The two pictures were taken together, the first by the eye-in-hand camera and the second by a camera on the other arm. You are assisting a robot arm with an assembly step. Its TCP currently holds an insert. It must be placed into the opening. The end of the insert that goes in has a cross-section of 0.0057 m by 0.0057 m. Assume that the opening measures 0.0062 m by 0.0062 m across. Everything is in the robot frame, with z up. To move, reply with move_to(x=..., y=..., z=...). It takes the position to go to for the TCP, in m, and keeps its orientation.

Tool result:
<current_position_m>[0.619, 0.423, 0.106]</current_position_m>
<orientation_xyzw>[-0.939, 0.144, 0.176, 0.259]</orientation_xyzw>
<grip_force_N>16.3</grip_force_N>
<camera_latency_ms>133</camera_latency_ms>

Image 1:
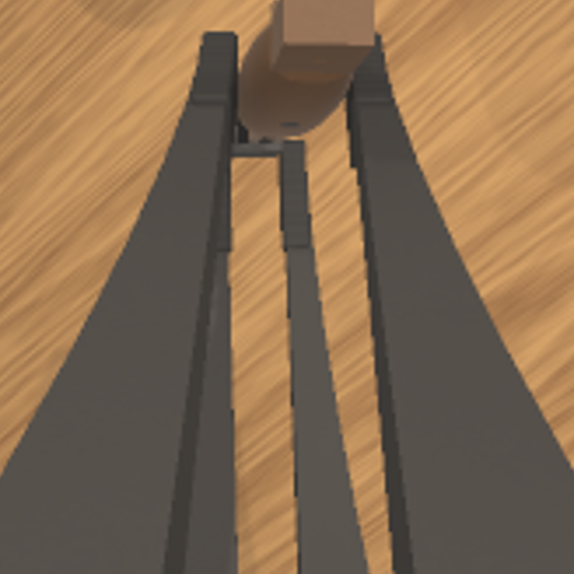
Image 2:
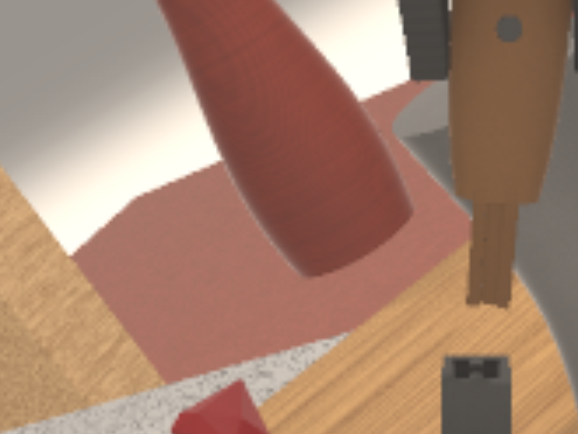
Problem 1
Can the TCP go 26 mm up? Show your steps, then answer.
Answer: Now at [0.619, 0.423, 0.106]
Move by [0.000, 0.000, 0.026]
x: 0.619 + 0.000 = 0.619
y: 0.423 + 0.000 = 0.423
z: 0.106 + 0.026 = 0.132
Answer: move_to(x=0.619, y=0.423, z=0.132)
